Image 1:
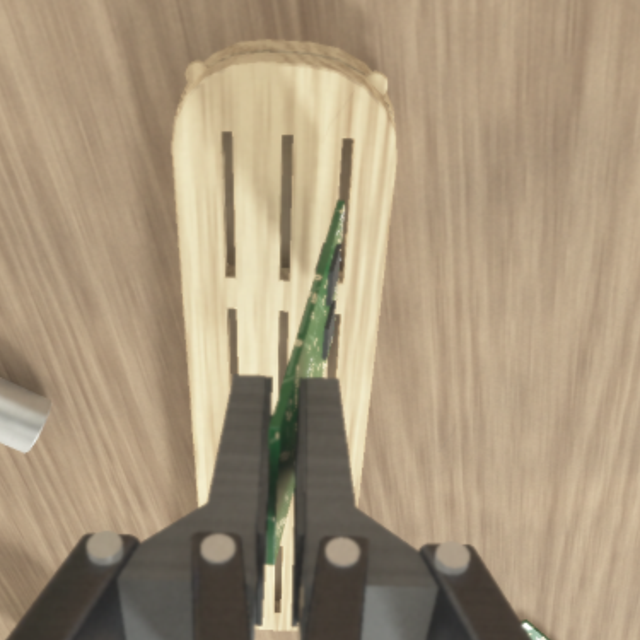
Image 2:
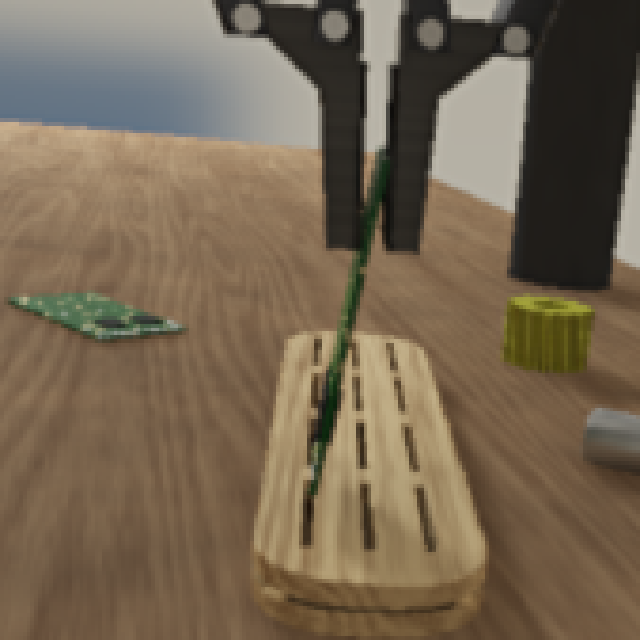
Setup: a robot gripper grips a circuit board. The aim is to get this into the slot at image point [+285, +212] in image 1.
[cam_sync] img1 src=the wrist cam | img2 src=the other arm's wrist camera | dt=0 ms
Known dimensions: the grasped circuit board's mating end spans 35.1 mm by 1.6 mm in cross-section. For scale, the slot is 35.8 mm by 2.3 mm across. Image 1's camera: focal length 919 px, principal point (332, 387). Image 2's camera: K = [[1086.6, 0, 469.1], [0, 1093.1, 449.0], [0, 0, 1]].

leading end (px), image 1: (335, 270)
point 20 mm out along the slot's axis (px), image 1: (280, 267)
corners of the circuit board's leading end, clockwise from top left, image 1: (337, 199), (345, 200), (333, 333), (327, 332)
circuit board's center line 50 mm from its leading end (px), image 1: (290, 433)
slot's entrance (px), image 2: (367, 513)
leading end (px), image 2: (314, 466)
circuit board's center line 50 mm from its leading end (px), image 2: (365, 234)
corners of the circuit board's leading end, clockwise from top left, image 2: (313, 439), (320, 440), (316, 497), (308, 496)
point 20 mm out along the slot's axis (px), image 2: (374, 421)
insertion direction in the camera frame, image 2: [-0.10, 0.94, 0.32]
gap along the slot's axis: 6 mm
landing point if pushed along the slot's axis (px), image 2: (313, 493)
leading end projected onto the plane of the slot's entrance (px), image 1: (336, 254)
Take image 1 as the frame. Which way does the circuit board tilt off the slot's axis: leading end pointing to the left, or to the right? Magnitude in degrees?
right, 8°
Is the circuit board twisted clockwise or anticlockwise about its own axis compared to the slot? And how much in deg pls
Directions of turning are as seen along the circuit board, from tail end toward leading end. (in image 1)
clockwise, 1°
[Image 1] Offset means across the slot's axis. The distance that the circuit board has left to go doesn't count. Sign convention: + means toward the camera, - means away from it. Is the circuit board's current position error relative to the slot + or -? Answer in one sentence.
The error is -.
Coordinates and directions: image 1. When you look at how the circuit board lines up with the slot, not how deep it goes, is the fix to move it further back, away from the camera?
No
